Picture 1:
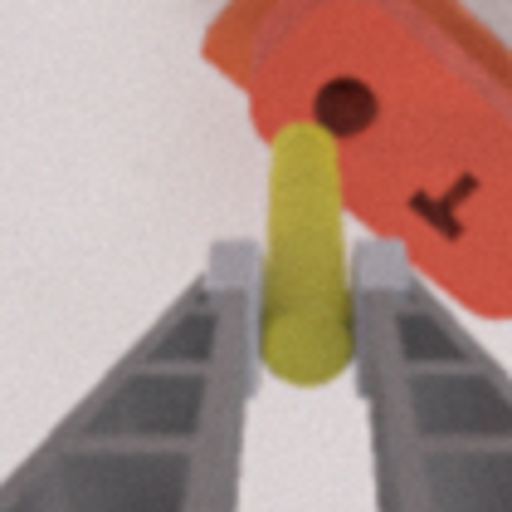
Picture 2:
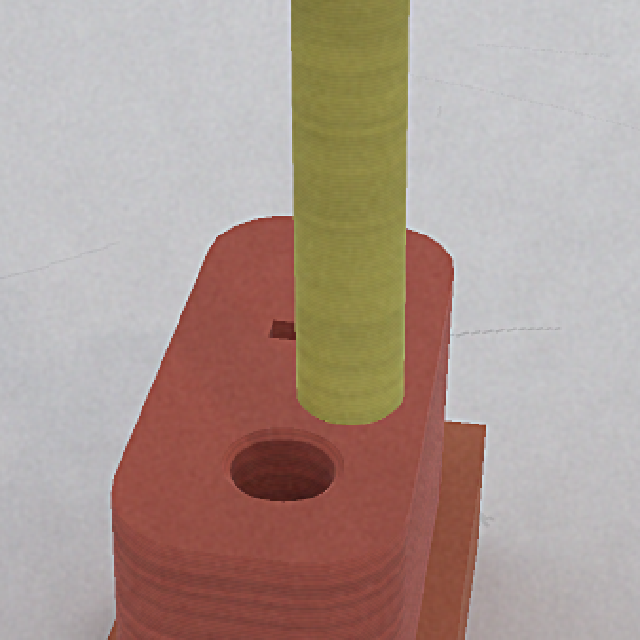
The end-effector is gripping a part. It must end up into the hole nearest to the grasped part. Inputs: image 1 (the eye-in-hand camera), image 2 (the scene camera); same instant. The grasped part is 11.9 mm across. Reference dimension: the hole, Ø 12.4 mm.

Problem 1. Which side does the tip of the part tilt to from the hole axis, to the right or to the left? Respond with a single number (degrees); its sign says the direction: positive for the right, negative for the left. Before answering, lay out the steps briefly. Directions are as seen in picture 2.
Tip at (350, 397)
30 mm back along its center line: (350, 160)
If it were straight, that would be at (357, 159)
The difference has a component of 7.7 px to the left
At about 9.61 px/mm, that's 7.7 / 9.61 = 0.8 mm
Its back end leans asin(0.8 / 30) = 2° that way, so its tip points to the right
So: 2
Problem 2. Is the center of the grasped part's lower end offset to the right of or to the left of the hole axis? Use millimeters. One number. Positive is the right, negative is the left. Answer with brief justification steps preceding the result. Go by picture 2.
Tip at (350, 397), hole at (282, 463)
Gap along the axis ≈ 12.9 mm
Pushed straight in, it lands at (347, 490)
Its miss has a component of 64.9 px to the right
Scale that way ≈ 8.61 px/mm
Offset = 64.9 / 8.61 = 7.5 mm
So: 7.5
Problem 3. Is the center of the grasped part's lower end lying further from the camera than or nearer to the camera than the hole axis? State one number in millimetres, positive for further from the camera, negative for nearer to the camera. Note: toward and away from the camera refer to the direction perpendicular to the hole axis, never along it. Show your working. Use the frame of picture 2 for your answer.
Picture 2: tip at (350, 397), hole at (282, 463)
Picture 1: tip at (303, 152), hole at (344, 108)
Let g be the gap along the axis, d the offset away from picture 2's camera, and s the offset to the right in picture 2
s ≈ 7.5 mm
In picture 2 it looks 7.5 mm out along the axis: 0.8 g + 0.6 d - 0.01 s = 7.5
In picture 1 it looks -8.5 mm across the axis (right is positive): 0.76 d - 0.65 s = -8.5
Solving: g = 13.0 mm, d = -4.8 mm
So: -4.8
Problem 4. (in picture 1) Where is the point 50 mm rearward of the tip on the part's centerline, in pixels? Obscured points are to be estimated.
(306, 275)
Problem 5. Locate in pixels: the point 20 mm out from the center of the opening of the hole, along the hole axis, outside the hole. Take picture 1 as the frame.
(349, 147)
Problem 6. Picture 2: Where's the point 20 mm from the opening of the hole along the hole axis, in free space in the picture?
(284, 319)
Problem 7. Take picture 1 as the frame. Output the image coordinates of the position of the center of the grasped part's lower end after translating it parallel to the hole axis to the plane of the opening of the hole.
(302, 127)
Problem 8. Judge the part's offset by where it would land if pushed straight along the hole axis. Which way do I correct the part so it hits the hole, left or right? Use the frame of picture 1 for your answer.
right
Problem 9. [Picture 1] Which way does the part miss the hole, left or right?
left
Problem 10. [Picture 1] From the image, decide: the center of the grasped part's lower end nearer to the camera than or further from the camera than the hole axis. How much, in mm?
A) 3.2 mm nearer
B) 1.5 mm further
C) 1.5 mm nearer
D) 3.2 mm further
D
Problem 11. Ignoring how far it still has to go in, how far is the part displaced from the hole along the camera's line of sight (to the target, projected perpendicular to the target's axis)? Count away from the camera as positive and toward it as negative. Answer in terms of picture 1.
+3.2 mm
